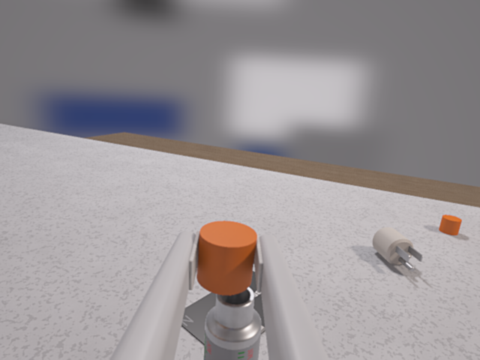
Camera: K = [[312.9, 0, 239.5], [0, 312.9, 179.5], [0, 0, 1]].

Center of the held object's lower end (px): (224, 278)
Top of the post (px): (235, 294)
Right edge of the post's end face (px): (254, 295)
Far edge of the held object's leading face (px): (225, 263)
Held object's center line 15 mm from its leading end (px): (227, 242)
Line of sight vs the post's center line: 53°
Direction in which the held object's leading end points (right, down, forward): [-0.10, 0.95, 0.29]
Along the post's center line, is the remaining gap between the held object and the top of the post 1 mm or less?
No
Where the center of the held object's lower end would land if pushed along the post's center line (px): (223, 293)
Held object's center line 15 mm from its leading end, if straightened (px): (226, 242)
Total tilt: 2°
